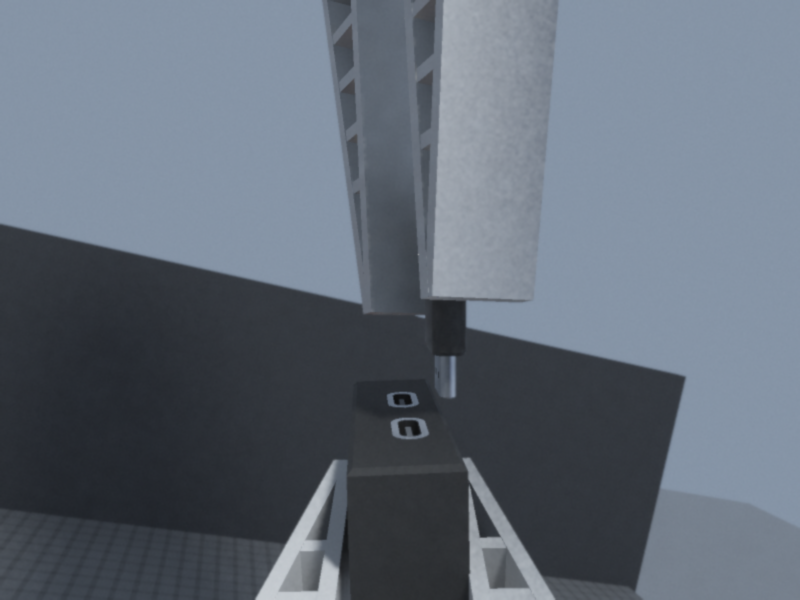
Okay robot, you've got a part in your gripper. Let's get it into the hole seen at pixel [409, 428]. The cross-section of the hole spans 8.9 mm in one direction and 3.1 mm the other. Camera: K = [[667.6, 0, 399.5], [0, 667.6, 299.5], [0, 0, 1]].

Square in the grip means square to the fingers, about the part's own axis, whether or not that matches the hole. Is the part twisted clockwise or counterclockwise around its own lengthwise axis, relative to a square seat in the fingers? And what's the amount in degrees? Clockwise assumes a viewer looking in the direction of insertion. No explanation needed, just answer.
Clockwise, 25°
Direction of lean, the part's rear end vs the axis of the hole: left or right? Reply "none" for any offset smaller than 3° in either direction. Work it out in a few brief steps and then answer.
Leading end at (445, 393)
10 mm back along its center line: (444, 330)
If it were straight, that would be at (443, 330)
The difference has a component of 1.0 px right
At about 6.37 px/mm, that's 1.0 / 6.37 = 0.2 mm
Its rear end leans asin(0.2 / 10) = 1° that way, so its leading end points left
=> none
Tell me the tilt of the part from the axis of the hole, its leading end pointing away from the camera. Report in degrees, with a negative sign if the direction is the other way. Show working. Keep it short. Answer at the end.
Leading end at (445, 393)
10 mm back along its center line: (444, 330)
If it were straight, that would be at (443, 330)
The difference has a component of 0.0 px away from the camera
At about 0.87 px/mm, that's 0.0 / 0.87 = 0.0 mm
Its rear end leans asin(0.0 / 10) = 0° that way
=> 0
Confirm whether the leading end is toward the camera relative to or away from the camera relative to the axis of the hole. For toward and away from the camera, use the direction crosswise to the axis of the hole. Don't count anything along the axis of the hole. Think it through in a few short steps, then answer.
Leading end at (445, 393), hole at (409, 428)
Gap along the axis ≈ 2.6 mm
Pushed straight in, it lands at (445, 408)
Its miss has a component of 18.5 px away from the camera
Scale that way ≈ 1.75 px/mm
Offset = 18.5 / 1.75 = 10.6 mm
=> Away
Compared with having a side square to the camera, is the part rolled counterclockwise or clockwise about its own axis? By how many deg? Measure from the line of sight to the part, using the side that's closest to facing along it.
Counterclockwise, 7°
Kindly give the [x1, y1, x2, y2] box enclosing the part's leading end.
[435, 387, 455, 399]
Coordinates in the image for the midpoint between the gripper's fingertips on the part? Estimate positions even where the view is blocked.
(444, 307)
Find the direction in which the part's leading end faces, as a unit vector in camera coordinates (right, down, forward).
[0.01, 1.00, 0.08]
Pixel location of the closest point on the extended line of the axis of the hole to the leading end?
(408, 410)
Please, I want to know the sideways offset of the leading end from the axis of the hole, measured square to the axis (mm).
12.0 mm
